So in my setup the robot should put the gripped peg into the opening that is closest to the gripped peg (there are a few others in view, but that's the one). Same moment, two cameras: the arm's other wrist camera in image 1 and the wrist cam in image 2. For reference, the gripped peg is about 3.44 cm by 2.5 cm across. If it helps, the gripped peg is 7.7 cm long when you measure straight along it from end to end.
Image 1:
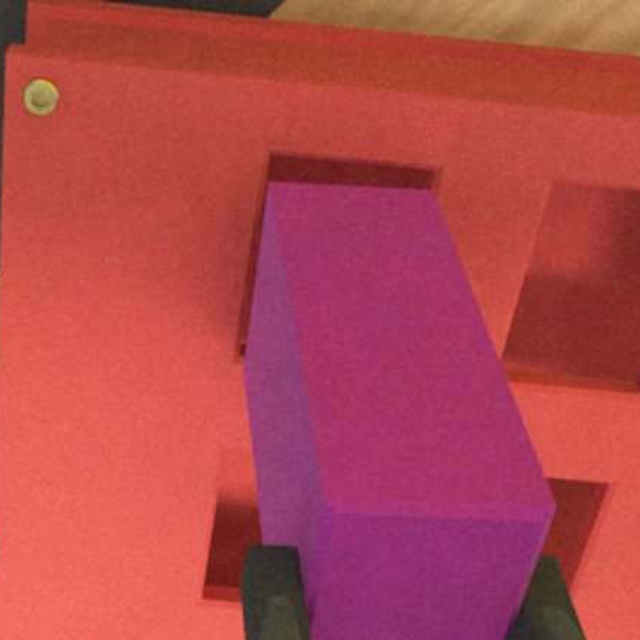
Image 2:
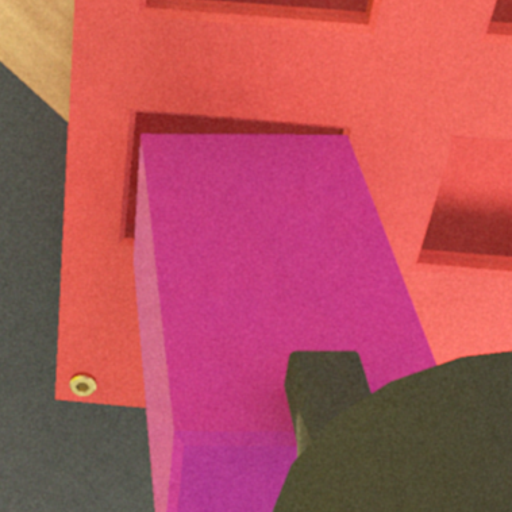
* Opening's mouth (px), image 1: (332, 270)
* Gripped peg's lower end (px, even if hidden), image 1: (332, 281)
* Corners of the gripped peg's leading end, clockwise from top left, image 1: (275, 186), (422, 193), (383, 368), (250, 362)
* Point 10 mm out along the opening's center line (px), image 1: (338, 296)
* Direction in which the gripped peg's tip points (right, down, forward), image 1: [0.00, -0.66, 0.75]
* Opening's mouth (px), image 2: (229, 189)
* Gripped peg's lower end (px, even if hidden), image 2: (235, 196)
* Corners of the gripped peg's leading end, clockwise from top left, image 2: (147, 137), (337, 138), (317, 252), (140, 251)
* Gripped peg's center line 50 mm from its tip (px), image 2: (275, 378)
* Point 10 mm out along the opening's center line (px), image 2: (229, 221)
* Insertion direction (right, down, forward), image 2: [0.10, -0.69, 0.72]
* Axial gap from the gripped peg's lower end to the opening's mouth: 2.2 mm
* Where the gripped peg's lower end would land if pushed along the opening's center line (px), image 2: (235, 190)
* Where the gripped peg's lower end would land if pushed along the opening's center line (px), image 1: (331, 276)
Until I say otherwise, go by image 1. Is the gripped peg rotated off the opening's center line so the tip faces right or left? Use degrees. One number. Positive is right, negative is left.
0
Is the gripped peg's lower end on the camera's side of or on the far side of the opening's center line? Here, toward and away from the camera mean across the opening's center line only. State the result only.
Far side
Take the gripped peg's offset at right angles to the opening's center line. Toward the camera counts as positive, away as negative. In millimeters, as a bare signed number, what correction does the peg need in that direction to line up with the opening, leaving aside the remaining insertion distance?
1.0
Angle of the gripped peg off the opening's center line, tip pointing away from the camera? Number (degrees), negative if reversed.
-6
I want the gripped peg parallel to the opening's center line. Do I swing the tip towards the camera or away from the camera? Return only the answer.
Away
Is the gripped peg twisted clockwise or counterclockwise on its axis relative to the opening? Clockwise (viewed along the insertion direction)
Counterclockwise
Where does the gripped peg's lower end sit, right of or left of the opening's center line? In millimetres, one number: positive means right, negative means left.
-0.5
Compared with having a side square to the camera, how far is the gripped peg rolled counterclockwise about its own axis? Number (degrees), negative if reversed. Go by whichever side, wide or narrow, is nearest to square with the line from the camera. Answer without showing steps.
-20
